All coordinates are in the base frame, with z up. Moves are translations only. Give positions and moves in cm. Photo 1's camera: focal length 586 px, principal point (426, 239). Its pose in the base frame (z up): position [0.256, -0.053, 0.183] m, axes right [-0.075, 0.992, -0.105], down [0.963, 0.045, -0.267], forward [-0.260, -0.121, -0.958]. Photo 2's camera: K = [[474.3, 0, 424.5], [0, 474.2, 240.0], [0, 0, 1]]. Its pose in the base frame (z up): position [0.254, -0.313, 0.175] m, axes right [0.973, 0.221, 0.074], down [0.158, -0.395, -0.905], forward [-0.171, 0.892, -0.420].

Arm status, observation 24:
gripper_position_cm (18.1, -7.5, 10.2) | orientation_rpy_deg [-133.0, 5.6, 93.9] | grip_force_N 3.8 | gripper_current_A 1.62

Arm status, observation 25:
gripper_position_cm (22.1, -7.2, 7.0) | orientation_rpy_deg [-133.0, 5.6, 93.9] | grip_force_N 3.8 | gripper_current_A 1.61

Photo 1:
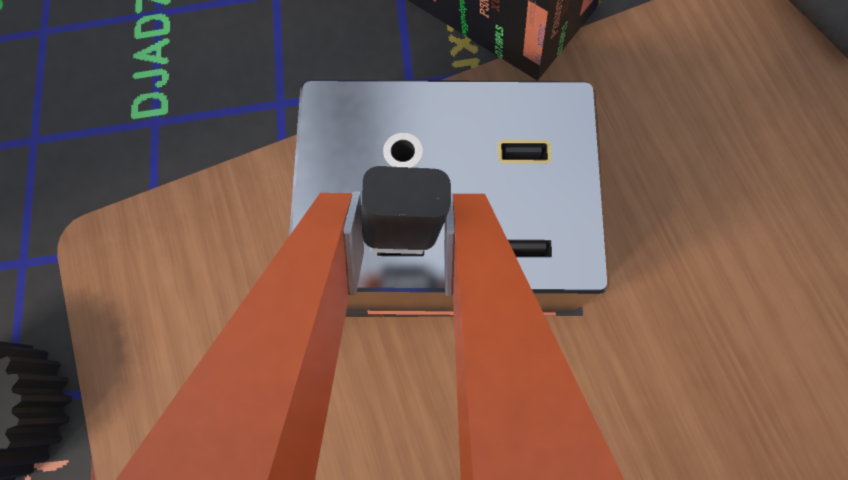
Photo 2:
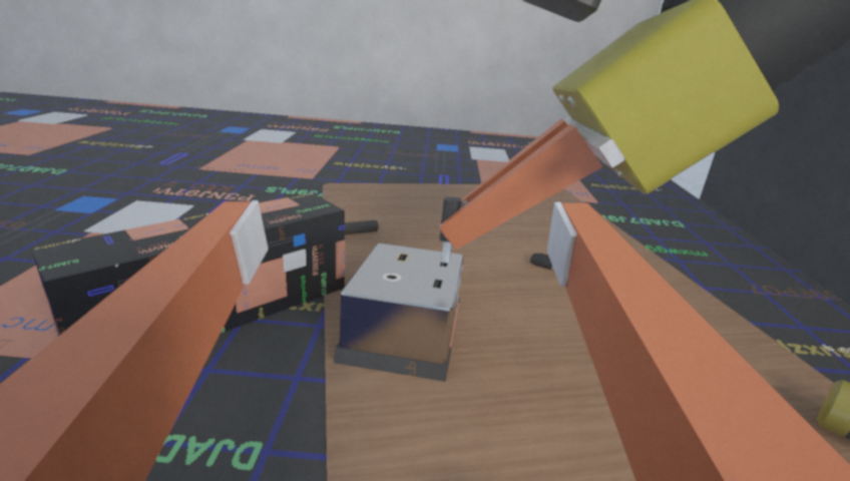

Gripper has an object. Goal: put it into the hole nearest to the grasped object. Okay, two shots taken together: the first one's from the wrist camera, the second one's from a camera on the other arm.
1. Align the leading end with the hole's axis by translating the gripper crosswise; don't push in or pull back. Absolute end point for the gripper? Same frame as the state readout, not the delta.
(21.8, -7.2, 7.0)
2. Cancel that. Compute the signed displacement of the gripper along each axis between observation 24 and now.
(4.0, 0.3, -3.2)
